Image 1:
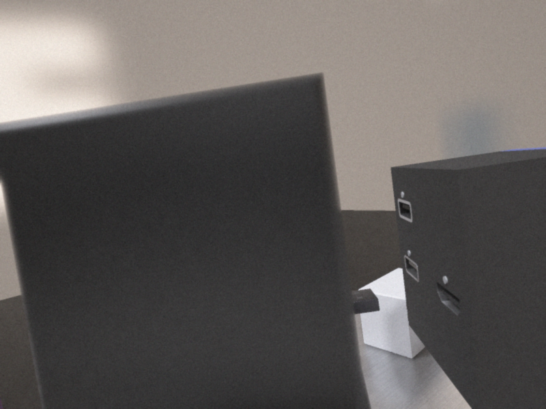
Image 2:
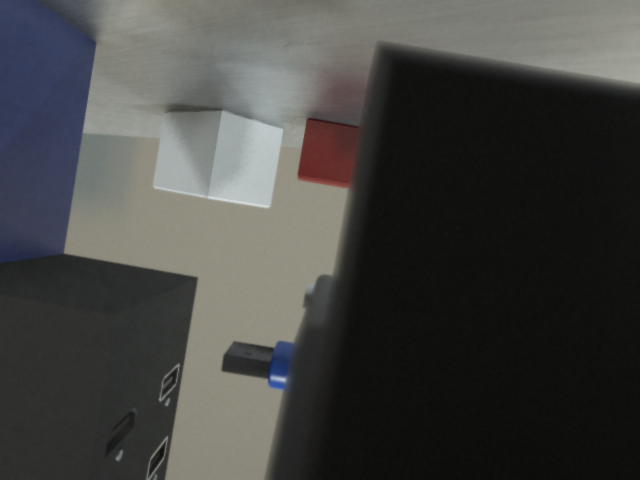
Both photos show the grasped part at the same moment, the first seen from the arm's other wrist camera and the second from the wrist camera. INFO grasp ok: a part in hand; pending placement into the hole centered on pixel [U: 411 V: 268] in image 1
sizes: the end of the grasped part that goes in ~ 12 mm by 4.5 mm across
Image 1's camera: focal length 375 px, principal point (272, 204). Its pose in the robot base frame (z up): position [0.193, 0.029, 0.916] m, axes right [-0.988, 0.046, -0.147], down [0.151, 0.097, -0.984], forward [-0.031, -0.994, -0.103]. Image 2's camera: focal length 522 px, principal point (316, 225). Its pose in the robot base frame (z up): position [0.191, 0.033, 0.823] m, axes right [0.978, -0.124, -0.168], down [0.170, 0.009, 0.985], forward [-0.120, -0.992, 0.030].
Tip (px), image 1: (375, 299)
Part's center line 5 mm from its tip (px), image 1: (361, 301)
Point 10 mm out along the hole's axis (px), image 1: (382, 271)
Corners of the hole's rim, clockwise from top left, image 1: (405, 256), (416, 265), (418, 280), (406, 269)
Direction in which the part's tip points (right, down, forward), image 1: [0.99, -0.16, -0.05]
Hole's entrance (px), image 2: (169, 381)
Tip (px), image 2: (227, 355)
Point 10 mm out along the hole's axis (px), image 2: (207, 388)
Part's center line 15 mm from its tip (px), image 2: (284, 364)
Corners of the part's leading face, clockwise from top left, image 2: (233, 340), (231, 356), (220, 371), (223, 354)
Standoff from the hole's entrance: 13.8 mm
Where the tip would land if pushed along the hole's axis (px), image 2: (175, 346)
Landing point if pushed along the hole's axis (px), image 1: (414, 294)
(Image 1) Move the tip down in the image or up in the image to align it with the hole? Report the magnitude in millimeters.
Up, 9.0 mm
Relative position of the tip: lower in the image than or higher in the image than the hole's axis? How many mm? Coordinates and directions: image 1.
Lower, 9.0 mm
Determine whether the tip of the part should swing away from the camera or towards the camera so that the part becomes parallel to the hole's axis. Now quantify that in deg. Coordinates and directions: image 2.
0 degrees
